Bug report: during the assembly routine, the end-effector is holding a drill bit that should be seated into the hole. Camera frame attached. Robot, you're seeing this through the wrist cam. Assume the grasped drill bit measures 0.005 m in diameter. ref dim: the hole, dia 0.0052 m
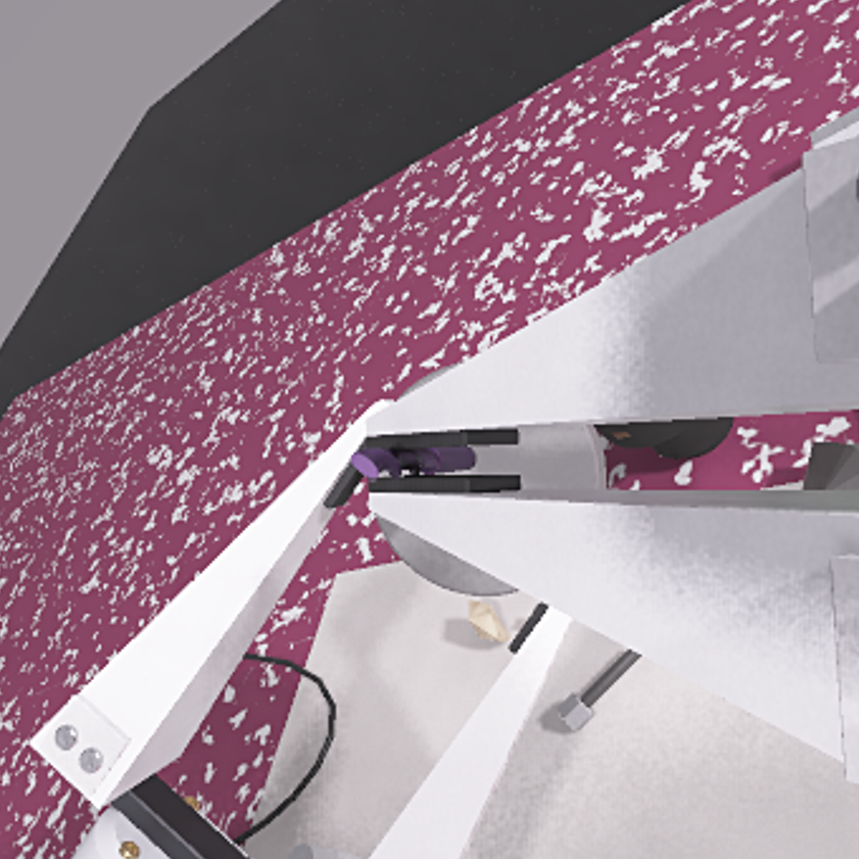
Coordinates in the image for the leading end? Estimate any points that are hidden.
x=463, y=458
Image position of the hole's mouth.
x=464, y=458
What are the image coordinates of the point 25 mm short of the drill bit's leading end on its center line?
x=435, y=460
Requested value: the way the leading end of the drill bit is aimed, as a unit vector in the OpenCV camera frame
[0.26, 0.06, 0.96]
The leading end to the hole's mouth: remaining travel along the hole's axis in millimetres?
Unclear when looking along the axis: probably 0 to 17 mm. A side view would help.
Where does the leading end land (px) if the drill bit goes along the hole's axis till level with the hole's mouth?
x=475, y=457
